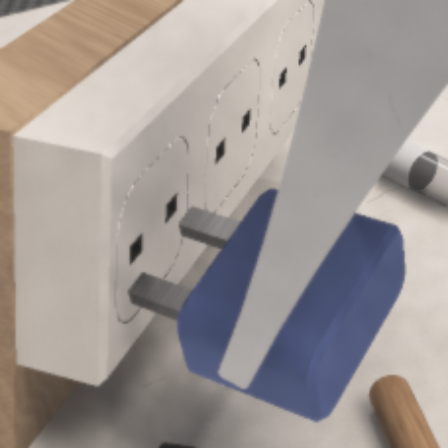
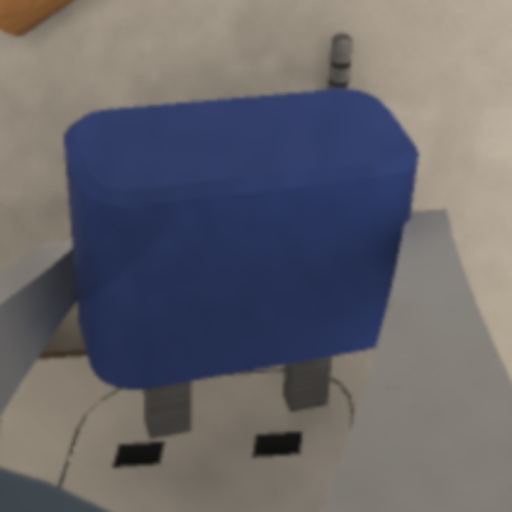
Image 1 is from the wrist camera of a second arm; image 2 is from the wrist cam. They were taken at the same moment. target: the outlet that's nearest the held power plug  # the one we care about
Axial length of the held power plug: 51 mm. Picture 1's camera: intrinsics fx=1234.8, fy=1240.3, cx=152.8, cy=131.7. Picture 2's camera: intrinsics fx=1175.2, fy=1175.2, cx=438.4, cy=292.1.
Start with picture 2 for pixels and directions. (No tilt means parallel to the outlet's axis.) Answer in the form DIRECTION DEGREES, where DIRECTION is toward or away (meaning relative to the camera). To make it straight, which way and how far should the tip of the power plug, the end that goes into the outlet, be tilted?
toward 4
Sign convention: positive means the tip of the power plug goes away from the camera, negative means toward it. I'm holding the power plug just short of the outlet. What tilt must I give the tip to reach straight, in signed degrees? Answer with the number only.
-4
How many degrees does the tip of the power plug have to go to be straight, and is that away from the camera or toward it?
4°, toward the camera
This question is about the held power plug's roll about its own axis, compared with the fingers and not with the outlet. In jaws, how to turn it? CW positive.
+22°
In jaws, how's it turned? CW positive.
-22°
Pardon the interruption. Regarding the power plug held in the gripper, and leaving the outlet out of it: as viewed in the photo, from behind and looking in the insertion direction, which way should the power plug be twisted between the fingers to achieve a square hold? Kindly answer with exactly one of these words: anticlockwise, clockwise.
clockwise
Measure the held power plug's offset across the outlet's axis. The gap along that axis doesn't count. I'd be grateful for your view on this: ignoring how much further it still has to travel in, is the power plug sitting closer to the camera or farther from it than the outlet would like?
farther
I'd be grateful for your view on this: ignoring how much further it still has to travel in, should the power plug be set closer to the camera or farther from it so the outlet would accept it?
closer
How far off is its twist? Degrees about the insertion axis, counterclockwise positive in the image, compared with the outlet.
+22
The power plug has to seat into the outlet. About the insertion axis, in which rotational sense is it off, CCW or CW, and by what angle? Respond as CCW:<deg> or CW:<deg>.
CCW:22
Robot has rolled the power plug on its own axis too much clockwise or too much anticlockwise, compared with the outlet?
anticlockwise
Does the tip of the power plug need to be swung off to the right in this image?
Yes.
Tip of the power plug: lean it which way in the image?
Right
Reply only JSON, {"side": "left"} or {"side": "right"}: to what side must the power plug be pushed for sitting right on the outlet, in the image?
{"side": "left"}
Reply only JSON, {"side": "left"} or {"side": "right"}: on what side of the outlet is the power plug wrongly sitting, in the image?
{"side": "right"}
